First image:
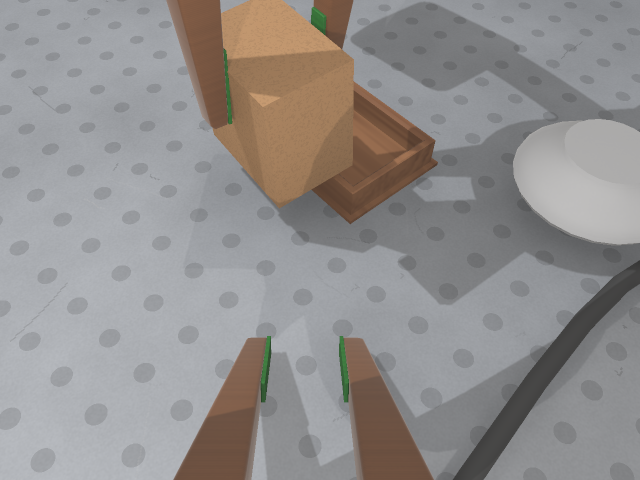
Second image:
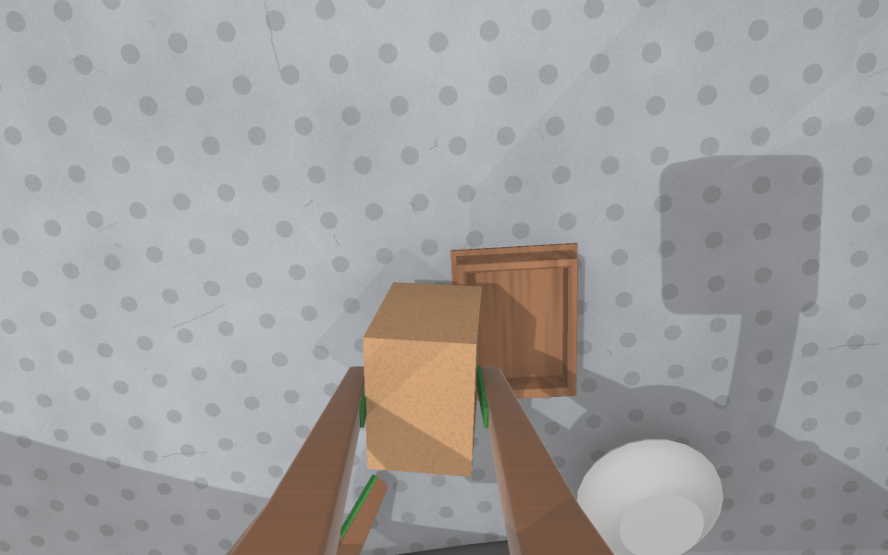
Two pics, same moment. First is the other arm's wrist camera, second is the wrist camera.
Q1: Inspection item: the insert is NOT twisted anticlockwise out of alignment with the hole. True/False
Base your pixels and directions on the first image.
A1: True
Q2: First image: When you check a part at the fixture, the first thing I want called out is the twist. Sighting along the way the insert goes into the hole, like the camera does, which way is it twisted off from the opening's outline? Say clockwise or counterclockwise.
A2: clockwise
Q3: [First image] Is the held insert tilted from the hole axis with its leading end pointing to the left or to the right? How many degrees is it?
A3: 3 degrees right
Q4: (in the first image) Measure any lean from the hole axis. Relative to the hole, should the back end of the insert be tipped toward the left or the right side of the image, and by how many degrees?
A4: Toward the right side, 3 degrees
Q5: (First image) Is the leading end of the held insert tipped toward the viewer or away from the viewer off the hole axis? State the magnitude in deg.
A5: 3 degrees away
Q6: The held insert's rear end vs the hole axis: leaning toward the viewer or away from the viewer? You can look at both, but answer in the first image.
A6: toward
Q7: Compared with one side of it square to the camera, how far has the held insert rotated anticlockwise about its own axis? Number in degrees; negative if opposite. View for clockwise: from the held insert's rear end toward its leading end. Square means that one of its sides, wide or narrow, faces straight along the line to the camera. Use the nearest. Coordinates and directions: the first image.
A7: +28
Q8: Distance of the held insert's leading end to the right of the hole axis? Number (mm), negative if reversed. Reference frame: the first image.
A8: -22
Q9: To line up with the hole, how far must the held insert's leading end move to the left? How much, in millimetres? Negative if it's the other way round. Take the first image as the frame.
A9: -22
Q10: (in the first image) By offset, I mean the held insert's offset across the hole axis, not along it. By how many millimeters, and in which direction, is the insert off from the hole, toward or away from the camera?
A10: 18 mm toward the camera
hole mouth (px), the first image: (345, 126)
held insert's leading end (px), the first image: (281, 149)
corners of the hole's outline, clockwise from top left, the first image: (270, 113), (338, 77), (423, 138), (353, 183)
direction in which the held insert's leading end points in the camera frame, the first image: [0.04, 0.56, 0.83]
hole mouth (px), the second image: (518, 333)
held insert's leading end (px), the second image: (436, 340)
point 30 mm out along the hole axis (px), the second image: (530, 375)
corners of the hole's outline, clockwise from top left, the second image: (466, 274), (568, 268), (567, 389), (472, 393)
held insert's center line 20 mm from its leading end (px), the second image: (429, 368)
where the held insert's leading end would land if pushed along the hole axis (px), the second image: (436, 334)
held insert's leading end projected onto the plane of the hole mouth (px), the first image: (282, 159)
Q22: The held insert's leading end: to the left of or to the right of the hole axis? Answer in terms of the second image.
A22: left
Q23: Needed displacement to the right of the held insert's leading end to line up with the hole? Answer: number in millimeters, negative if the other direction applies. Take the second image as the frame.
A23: +28
